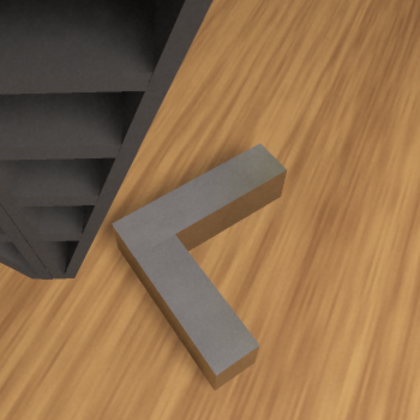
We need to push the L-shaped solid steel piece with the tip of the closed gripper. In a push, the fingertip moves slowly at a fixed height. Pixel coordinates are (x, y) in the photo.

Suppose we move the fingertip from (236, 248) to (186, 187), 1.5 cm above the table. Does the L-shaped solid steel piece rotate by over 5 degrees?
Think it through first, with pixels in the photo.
In the photo, it goes mostly up.
The center of mass is at (199, 248).
The push's line passes right of the center of mass.
Pushing up, right of the center of mass, turns it counterclockwise.
Answer: Yes.
